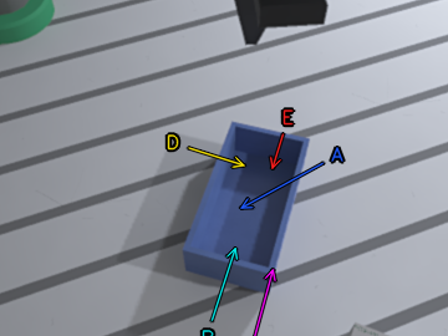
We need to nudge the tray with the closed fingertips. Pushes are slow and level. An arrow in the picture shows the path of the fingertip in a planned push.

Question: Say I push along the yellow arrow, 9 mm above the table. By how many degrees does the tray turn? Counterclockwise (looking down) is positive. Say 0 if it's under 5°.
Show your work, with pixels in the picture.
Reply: The push goes from (188, 147) to (243, 165).
In the picture, it goes mostly right.
The center of mass is at (249, 206).
The push's line passes above the center of mass.
Pushing right, above the center of mass, turns it clockwise.
Answer: -20
